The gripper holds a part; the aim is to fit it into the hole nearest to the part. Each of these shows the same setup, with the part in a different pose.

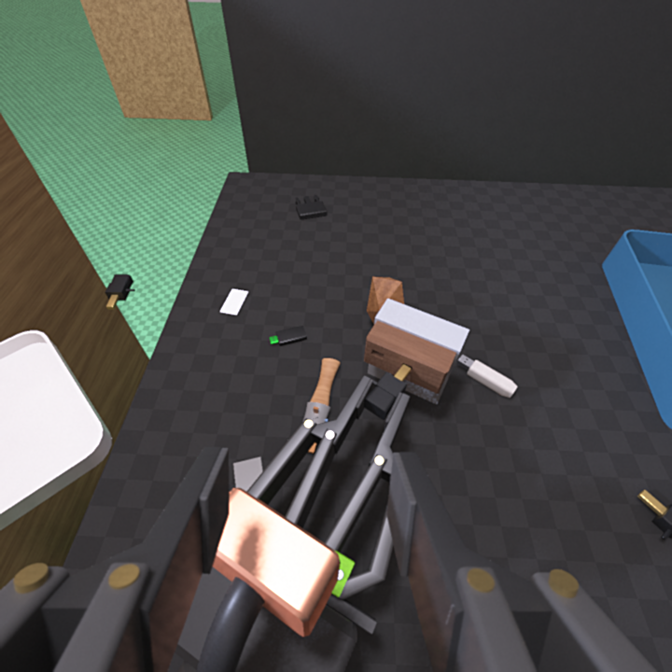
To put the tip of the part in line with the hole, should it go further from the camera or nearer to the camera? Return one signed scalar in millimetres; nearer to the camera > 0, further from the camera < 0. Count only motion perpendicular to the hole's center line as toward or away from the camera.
0.1
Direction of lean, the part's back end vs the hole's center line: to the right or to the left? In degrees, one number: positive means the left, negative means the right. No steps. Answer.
9
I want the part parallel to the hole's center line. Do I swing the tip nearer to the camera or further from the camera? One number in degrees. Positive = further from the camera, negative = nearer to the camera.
1

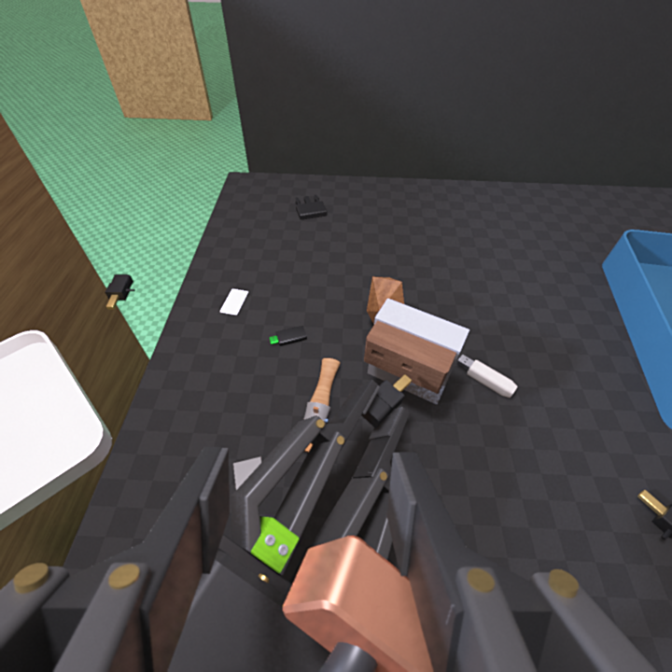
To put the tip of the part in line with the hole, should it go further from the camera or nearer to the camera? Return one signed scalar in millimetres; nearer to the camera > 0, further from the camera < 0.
-0.7
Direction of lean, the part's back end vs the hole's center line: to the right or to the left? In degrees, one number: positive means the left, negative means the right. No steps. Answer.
16

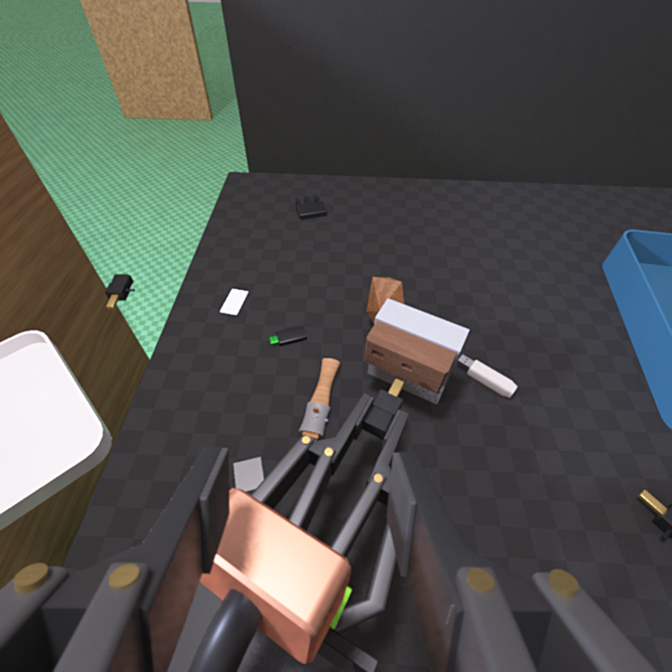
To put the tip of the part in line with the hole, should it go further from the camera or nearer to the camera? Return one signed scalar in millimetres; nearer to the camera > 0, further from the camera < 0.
0.0
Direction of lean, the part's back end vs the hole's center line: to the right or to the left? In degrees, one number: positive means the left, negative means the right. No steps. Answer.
0
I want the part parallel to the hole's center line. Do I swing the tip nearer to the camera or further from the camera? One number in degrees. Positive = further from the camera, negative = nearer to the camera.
0

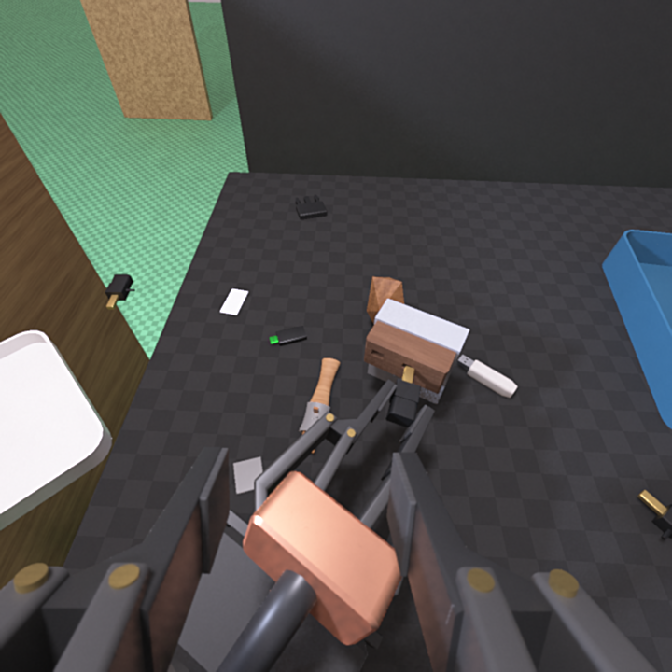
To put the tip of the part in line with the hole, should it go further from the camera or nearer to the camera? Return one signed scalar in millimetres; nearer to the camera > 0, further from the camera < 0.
-1.4
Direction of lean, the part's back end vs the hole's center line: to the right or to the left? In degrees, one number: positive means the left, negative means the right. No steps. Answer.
-14

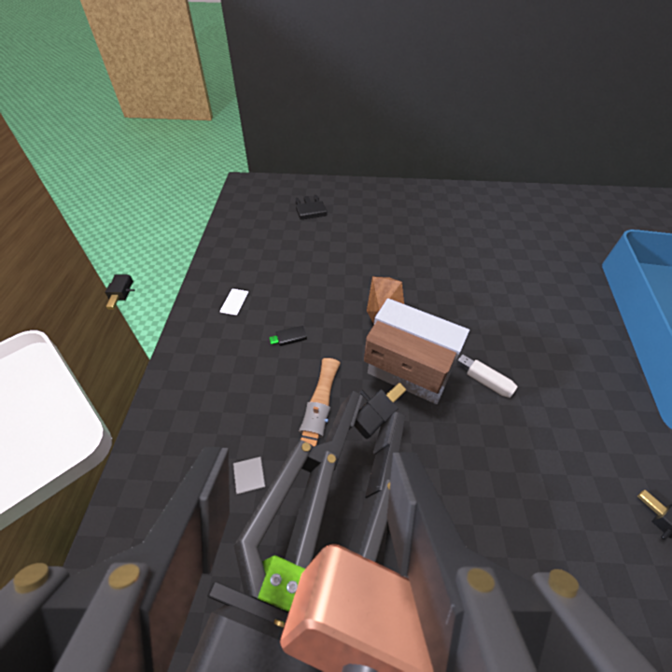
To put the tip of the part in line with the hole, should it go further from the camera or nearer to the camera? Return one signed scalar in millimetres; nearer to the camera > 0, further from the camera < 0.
-4.0
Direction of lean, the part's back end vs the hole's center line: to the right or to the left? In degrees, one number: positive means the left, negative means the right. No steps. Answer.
17
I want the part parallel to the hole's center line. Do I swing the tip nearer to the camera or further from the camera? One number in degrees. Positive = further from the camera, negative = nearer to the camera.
3

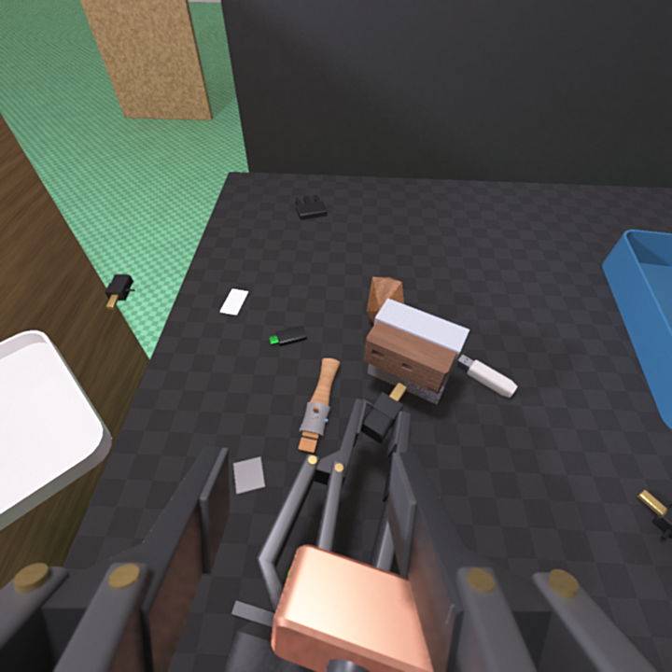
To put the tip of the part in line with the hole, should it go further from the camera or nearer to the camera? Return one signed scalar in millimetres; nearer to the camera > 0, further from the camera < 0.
-1.5
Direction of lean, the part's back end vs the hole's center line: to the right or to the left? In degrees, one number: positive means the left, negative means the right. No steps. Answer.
6
